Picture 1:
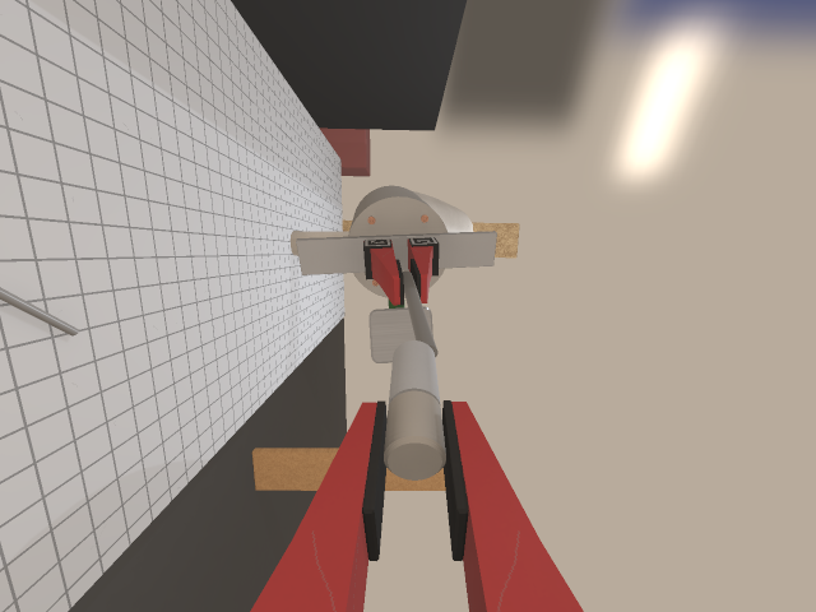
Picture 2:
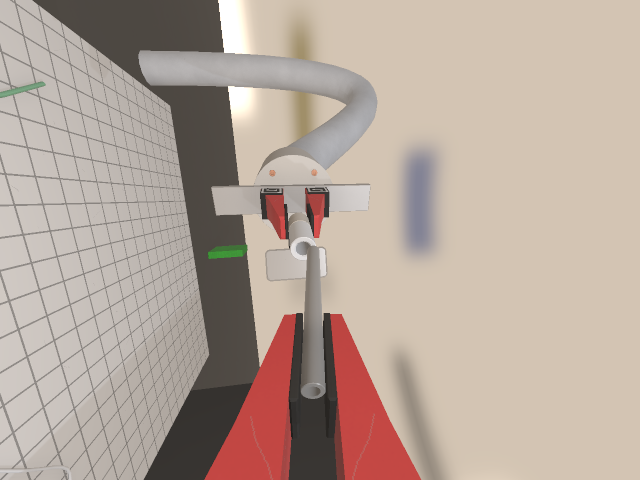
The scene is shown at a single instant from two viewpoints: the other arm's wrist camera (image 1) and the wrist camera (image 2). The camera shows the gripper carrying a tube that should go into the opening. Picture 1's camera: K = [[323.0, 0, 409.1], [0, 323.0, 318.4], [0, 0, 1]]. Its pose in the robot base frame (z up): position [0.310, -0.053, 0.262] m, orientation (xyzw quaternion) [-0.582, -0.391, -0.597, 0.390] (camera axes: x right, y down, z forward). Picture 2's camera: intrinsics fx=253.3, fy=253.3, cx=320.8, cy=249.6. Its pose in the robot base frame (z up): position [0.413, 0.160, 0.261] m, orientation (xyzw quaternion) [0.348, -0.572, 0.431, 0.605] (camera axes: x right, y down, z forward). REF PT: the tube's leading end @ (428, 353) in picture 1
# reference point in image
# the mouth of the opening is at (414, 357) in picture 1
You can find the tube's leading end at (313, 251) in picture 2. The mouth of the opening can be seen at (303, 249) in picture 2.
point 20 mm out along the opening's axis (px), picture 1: (413, 328)
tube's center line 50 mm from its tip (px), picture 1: (411, 294)
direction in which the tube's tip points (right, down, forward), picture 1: [0.11, 0.46, -0.88]
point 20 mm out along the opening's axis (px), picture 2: (306, 269)
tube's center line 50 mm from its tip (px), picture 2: (313, 320)
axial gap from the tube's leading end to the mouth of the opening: 2.7 mm
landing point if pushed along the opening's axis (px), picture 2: (312, 248)
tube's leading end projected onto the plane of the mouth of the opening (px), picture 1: (429, 358)
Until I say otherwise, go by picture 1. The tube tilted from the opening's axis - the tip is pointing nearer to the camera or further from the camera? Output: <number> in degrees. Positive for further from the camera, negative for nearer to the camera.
0.8
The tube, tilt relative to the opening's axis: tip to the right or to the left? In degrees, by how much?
right, 6.6 deg
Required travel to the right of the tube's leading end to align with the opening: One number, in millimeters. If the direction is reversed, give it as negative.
-4.9
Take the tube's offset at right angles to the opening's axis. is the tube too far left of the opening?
no
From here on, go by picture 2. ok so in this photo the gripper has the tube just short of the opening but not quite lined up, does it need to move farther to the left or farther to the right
farther to the left
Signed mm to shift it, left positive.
4.8 mm
